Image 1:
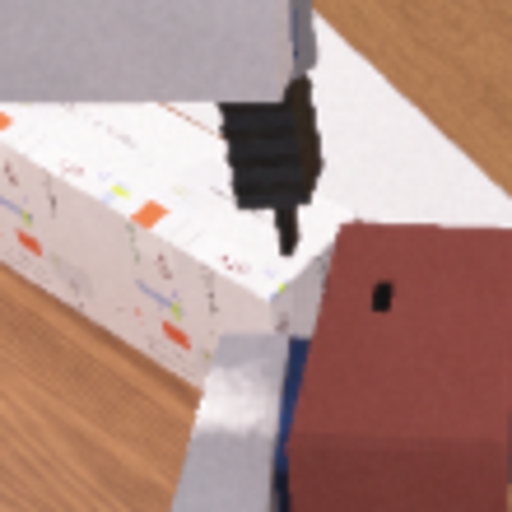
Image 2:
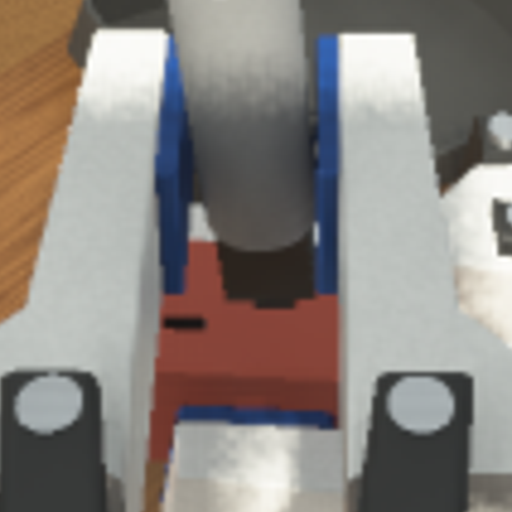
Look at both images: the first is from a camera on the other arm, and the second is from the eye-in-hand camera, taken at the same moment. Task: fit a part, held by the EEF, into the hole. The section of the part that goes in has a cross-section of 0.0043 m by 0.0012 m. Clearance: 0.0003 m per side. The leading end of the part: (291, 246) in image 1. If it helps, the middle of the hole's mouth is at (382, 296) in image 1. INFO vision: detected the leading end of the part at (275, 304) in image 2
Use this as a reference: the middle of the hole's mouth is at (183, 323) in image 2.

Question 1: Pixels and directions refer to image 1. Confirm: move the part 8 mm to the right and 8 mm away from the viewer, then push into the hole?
Not yet. Tilt the part's tail end 6 degrees to the right and 9 degrees toward the viewer, pivoting on its tip. Then make that move, and slide it straight in.

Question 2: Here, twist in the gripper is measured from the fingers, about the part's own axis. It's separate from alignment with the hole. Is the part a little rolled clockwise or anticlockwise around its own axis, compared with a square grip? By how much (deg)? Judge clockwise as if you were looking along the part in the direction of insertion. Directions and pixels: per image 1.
Can't tell exactly from this view: probably between 7 degrees clockwise and 22 degrees anticlockwise. A closer look or another angle would help.
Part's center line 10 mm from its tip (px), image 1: (272, 135)
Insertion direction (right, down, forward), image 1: [-0.01, 0.88, 0.48]
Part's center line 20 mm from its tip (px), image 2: (258, 182)
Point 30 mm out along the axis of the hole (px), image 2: (193, 119)
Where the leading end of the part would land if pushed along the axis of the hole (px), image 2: (268, 378)
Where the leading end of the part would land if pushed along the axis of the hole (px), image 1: (297, 357)
